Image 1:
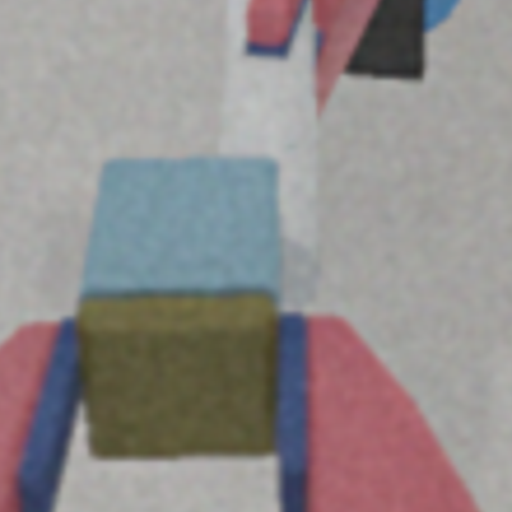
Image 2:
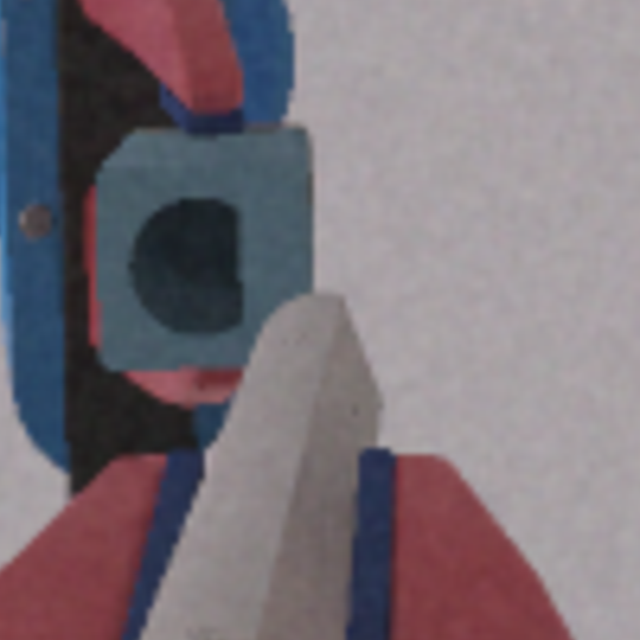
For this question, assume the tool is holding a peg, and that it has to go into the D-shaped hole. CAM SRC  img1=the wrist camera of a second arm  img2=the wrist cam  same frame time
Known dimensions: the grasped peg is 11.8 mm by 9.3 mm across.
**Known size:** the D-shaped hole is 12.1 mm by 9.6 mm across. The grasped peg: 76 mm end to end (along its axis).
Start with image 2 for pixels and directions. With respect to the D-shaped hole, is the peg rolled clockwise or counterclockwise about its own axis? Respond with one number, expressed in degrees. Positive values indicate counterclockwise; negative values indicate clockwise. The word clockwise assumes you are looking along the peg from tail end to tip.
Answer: 20

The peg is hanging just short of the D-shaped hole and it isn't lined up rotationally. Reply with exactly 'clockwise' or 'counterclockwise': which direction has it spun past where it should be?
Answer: counterclockwise

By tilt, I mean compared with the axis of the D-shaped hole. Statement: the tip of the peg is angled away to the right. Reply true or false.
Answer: true

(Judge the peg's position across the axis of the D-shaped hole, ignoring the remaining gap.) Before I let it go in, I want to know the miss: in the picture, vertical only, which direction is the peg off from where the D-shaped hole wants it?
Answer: Down
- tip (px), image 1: (266, 277)
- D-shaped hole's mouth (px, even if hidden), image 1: (193, 229)
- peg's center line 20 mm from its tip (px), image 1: (267, 165)
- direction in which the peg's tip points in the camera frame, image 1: [0.02, 0.49, -0.87]
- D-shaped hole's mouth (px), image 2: (200, 267)
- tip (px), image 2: (325, 361)
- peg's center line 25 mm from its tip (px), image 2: (303, 449)
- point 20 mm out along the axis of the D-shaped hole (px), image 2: (176, 321)
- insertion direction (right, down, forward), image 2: [0.00, -0.05, 1.00]
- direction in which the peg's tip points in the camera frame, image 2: [0.04, -0.05, 1.00]
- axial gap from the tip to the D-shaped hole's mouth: 0.5 cm
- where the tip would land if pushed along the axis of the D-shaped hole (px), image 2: (327, 346)
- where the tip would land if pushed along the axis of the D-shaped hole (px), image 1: (265, 310)

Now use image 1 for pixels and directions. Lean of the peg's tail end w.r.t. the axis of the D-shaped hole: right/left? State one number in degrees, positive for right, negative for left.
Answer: 0

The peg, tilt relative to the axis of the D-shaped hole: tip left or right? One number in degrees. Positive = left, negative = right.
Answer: 0

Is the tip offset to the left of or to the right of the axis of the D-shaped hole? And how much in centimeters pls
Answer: 0.8 cm right

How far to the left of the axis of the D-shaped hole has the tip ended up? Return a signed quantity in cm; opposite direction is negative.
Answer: -0.8
